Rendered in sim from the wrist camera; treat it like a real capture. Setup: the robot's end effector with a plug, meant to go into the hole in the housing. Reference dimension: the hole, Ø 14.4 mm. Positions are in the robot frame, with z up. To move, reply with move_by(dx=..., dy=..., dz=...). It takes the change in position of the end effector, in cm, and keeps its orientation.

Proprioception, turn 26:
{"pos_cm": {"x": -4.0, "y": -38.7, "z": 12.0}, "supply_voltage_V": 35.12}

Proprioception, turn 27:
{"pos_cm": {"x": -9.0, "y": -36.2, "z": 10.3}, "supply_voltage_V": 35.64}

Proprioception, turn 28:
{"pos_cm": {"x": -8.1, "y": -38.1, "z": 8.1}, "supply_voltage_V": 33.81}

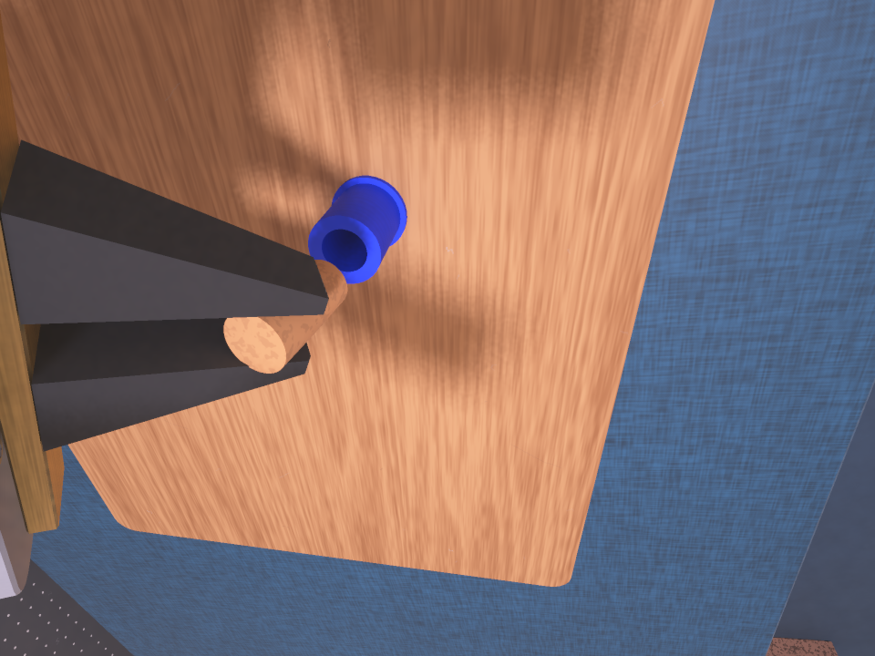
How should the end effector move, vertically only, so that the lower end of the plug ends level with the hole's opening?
move_by(dx=0.0, dy=0.0, dz=-3.2)
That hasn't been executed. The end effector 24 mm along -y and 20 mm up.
move_by(dx=0.0, dy=-2.4, dz=2.0)
